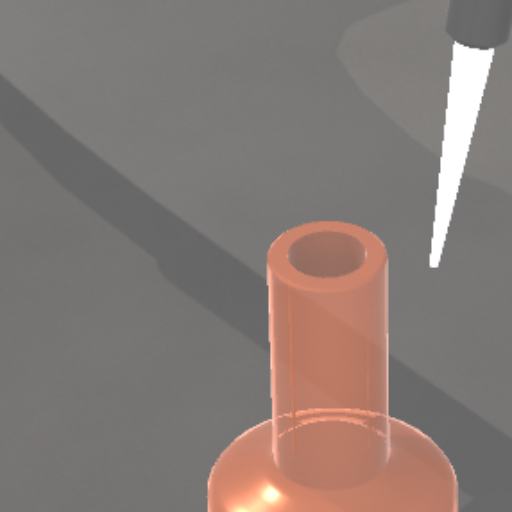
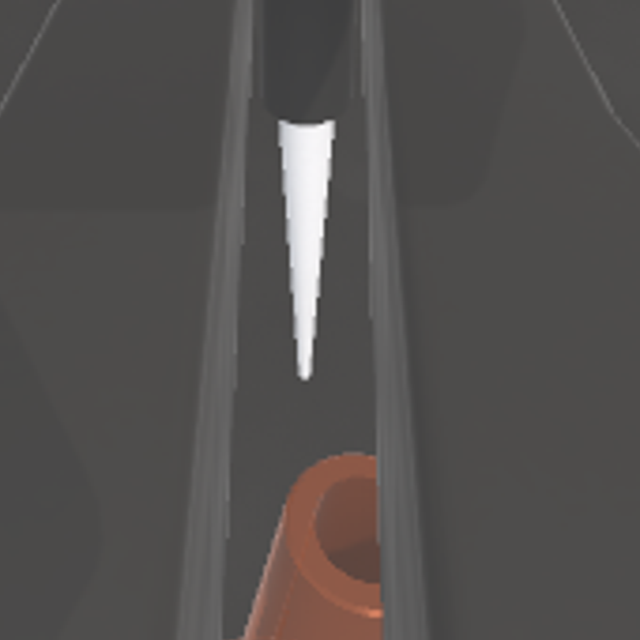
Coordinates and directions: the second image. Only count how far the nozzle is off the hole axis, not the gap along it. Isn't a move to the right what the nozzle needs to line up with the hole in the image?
Yes

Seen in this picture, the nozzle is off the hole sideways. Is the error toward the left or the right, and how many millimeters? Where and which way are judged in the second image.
Toward the left, 10.2 mm

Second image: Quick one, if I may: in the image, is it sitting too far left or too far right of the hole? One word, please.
left

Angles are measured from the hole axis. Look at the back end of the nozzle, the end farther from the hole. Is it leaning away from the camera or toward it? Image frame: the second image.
Toward it

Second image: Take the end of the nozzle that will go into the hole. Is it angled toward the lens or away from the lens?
Away from the lens

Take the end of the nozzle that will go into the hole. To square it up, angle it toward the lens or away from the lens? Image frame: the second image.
Toward the lens

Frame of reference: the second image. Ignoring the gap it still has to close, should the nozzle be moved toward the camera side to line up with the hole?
Yes

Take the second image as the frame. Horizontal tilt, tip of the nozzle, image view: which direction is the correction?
Left

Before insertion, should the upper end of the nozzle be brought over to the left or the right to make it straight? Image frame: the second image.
right

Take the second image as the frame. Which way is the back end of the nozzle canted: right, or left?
It's canted left.
